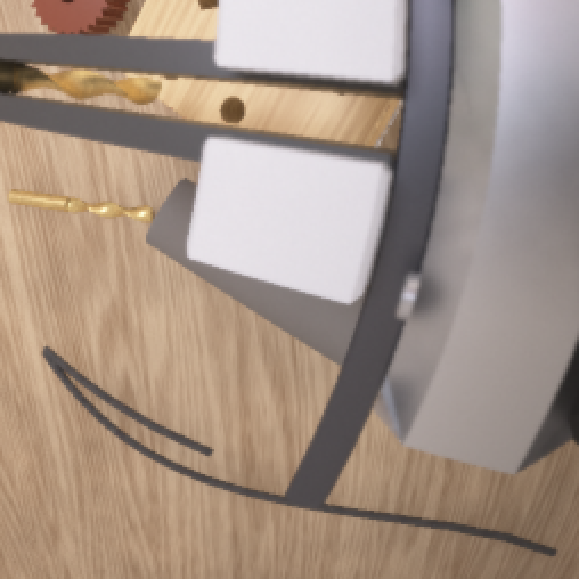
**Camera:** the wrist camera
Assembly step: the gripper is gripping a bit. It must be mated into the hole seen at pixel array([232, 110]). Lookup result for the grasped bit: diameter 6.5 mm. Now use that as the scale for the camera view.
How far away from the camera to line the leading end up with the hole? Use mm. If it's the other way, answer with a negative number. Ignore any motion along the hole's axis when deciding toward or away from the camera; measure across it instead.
-14.1
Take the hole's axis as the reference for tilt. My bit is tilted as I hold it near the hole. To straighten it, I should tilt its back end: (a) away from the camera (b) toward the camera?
b
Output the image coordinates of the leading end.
[155, 92]
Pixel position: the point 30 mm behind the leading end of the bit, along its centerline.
[41, 80]
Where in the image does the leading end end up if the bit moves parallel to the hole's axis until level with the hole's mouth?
[183, 96]
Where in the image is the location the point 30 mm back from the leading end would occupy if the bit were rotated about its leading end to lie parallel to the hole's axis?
[76, 82]
